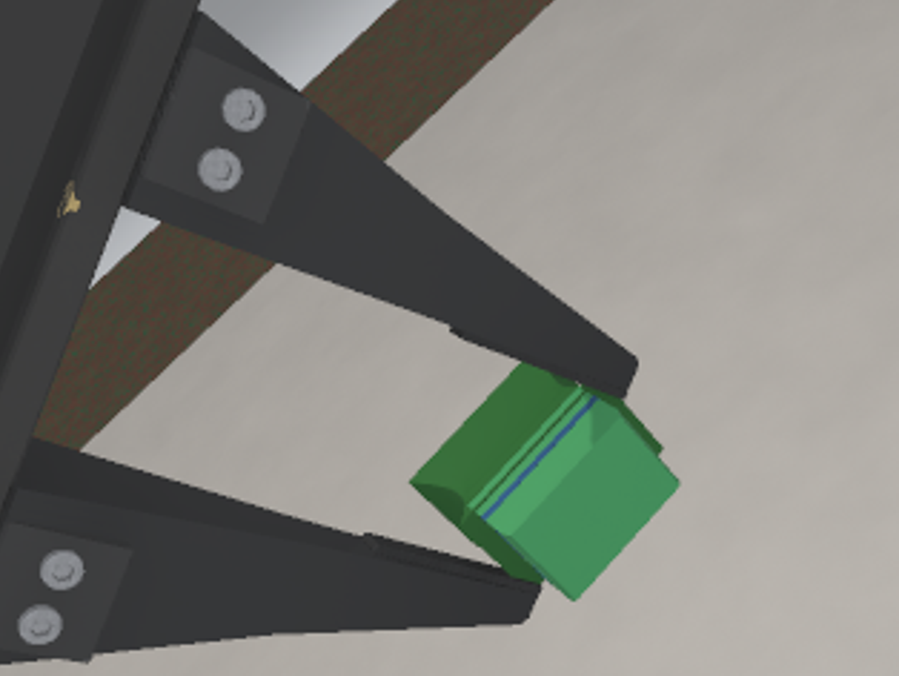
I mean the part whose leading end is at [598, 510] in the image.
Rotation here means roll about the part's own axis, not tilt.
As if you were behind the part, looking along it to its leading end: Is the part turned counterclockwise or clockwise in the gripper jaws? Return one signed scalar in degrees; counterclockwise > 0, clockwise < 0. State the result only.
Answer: +23

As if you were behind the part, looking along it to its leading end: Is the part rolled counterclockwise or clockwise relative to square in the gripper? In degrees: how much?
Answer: counterclockwise, 23 degrees

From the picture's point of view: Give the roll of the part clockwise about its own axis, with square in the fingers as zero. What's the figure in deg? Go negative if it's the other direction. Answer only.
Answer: +23
